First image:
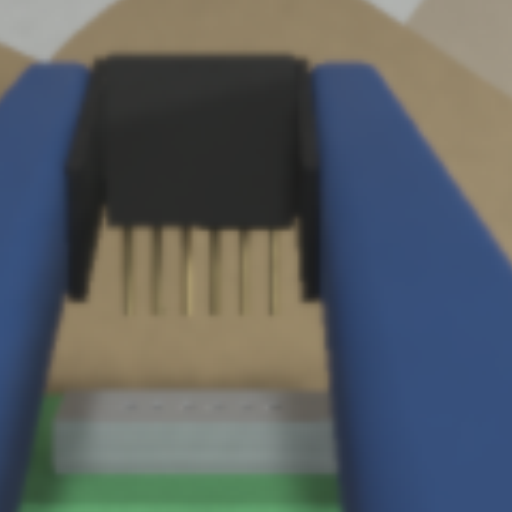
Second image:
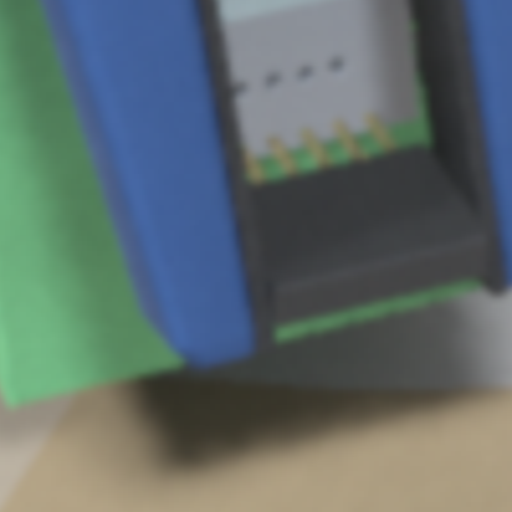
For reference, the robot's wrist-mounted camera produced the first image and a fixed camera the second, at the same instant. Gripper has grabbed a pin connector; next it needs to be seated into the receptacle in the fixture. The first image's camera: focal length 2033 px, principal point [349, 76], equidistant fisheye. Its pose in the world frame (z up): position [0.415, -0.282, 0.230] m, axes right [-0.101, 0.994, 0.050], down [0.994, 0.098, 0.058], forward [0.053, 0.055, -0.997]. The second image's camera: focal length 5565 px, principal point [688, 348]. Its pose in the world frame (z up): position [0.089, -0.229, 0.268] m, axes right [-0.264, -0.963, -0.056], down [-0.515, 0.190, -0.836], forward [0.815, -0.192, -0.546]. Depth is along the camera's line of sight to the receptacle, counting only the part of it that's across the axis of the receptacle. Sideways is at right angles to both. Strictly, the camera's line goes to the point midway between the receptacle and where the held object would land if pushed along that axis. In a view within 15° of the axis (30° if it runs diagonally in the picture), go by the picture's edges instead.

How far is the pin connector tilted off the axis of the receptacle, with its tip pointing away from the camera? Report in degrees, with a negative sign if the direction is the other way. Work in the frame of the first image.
0
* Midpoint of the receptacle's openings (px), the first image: [201, 406]
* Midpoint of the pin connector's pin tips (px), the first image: [201, 315]
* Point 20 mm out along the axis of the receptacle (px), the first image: [199, 180]
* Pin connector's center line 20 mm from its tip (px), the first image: [200, 86]
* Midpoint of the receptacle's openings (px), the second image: [257, 86]
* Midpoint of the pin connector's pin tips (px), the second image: [289, 136]
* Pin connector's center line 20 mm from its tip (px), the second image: [372, 264]
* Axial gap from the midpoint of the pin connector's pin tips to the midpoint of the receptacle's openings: 8 mm
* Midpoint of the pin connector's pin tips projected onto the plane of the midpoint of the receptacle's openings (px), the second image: [257, 86]
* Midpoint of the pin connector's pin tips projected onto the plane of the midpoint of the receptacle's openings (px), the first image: [201, 405]

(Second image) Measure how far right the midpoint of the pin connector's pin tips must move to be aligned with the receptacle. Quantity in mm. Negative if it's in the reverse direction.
0
